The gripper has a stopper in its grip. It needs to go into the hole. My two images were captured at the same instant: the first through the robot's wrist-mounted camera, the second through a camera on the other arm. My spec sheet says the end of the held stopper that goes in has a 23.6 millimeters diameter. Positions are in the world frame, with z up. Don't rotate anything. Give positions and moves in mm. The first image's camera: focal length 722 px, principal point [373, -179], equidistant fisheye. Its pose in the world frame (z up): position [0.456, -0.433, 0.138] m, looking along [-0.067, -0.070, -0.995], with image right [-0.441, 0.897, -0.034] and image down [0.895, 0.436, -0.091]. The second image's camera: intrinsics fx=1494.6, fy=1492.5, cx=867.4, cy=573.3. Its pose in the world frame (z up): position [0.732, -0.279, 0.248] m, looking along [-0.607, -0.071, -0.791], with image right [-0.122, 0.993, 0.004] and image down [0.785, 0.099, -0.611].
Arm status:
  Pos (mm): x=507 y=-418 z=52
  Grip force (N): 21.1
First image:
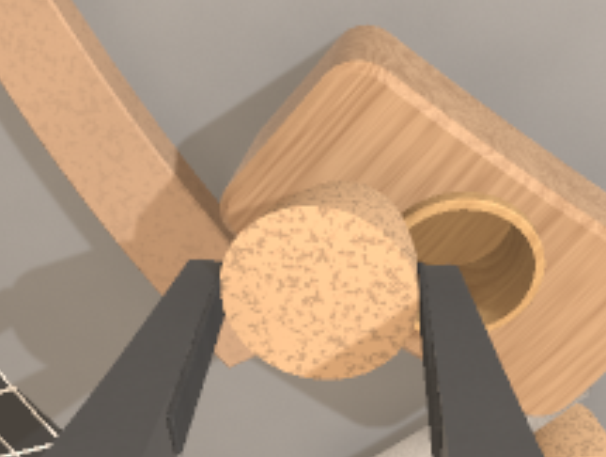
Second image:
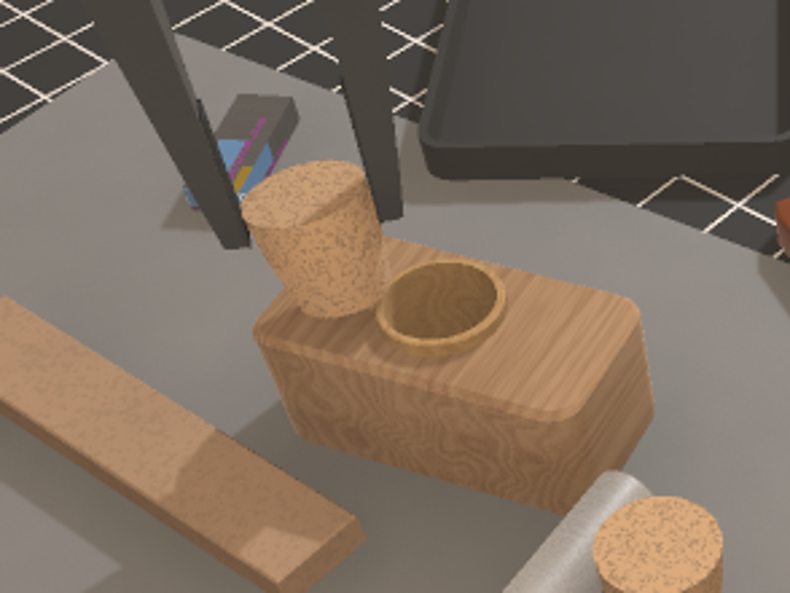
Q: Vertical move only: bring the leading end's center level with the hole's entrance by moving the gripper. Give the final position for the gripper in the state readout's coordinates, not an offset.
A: x=507 y=-418 z=50
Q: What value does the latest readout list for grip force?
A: 21.1 N
